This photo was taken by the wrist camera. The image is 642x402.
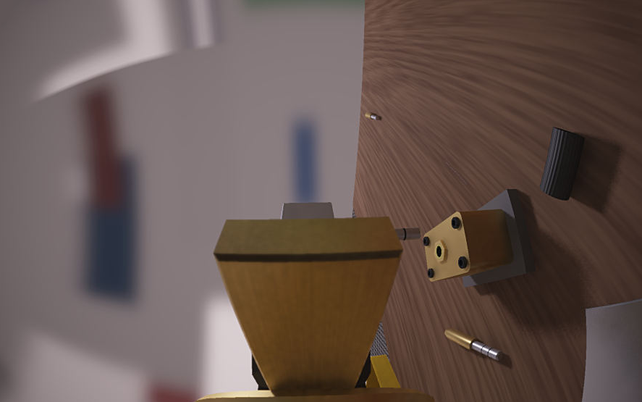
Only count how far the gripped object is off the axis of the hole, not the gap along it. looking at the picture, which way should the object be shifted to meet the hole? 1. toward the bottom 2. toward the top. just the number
1
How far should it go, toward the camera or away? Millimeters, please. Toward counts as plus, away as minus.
-13.7 mm
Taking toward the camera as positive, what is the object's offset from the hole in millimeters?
13.7 mm
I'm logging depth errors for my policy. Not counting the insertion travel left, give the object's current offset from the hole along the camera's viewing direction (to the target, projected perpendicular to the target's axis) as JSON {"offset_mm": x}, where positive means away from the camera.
{"offset_mm": -13.7}
